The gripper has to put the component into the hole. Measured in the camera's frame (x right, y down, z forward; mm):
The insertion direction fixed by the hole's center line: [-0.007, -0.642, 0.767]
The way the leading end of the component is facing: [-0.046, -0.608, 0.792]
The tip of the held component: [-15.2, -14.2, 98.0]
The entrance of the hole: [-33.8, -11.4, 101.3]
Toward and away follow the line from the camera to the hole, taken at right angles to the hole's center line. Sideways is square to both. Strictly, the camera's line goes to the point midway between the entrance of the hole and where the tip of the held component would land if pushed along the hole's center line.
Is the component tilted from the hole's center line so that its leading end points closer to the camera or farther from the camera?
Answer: Farther
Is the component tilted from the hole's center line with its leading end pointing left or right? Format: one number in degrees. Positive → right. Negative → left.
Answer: -1
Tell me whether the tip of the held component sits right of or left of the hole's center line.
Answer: Right
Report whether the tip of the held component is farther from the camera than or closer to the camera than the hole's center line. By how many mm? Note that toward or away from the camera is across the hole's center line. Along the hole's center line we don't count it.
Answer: 11.4 mm closer
